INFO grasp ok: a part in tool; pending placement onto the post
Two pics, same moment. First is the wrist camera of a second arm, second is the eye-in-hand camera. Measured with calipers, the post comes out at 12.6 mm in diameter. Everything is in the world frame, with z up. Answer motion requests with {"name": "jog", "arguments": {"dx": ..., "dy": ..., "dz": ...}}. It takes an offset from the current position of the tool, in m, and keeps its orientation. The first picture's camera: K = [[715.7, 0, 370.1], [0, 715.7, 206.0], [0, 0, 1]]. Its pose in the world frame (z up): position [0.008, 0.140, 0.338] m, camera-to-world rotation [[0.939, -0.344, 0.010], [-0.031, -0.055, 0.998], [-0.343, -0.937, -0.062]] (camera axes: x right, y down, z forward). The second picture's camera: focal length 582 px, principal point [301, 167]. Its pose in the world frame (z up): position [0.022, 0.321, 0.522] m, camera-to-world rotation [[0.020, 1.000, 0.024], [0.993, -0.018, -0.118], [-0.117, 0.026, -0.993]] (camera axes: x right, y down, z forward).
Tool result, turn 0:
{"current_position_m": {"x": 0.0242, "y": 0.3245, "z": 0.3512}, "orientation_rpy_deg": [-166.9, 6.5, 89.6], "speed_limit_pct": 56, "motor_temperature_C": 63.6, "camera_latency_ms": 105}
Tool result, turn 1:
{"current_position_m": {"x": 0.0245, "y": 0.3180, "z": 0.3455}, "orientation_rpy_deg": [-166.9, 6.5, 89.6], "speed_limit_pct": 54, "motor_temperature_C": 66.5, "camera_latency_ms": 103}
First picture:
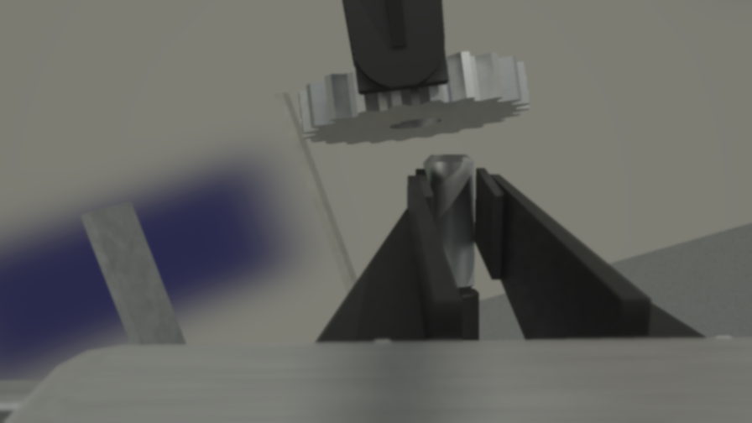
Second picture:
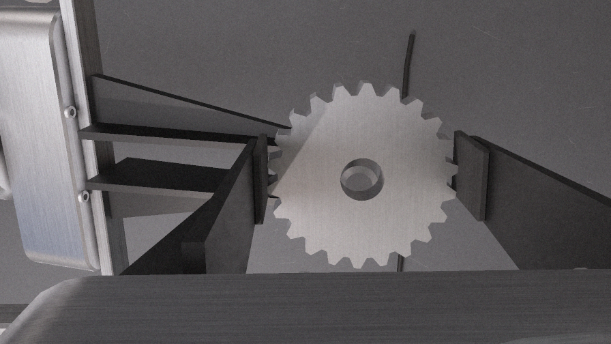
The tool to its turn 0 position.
{"name": "jog", "arguments": {"dx": -0.0003, "dy": 0.0065, "dz": 0.0057}}
